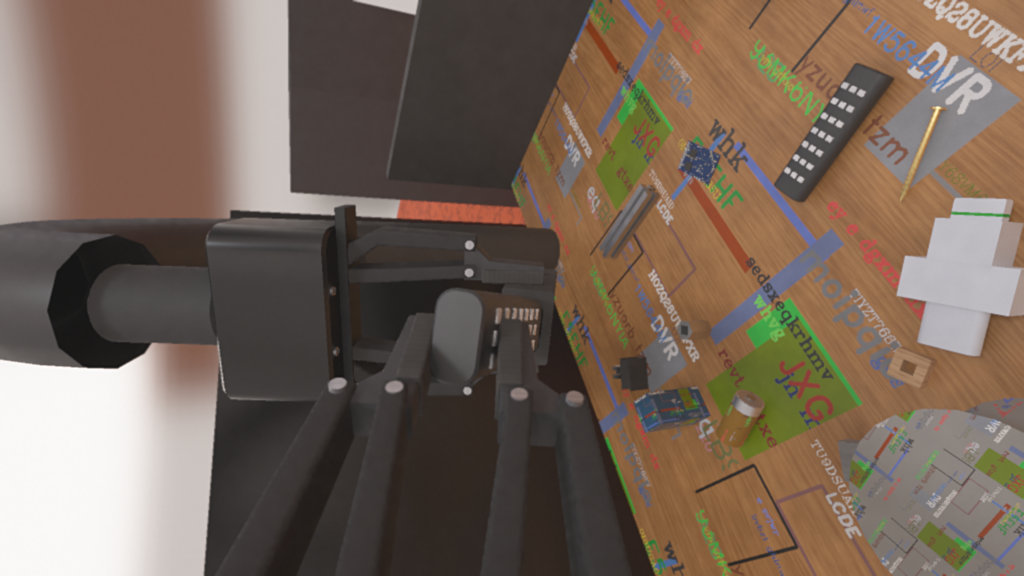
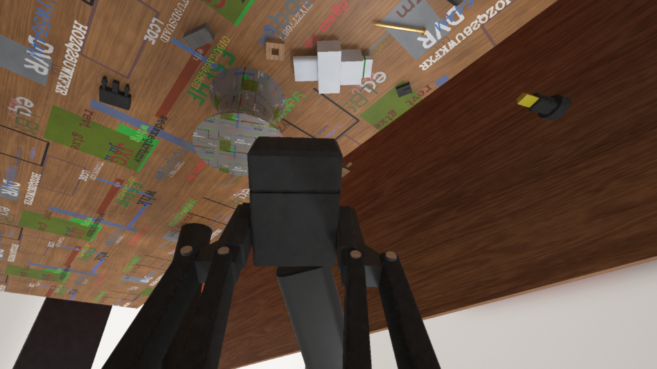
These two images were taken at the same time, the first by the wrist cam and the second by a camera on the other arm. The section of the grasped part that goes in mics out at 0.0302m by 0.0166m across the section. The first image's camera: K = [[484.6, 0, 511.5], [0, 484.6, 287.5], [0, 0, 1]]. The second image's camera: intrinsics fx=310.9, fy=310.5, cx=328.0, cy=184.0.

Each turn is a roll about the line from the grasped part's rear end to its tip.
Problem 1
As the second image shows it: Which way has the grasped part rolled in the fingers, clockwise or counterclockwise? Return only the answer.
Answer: Counterclockwise
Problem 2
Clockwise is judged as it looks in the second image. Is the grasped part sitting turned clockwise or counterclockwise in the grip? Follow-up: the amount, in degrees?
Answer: Counterclockwise, 4 deg
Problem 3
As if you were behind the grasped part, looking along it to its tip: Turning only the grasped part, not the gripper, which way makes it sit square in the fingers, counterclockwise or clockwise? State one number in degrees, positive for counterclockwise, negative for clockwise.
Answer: 4
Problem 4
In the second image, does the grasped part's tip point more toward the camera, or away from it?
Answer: Toward
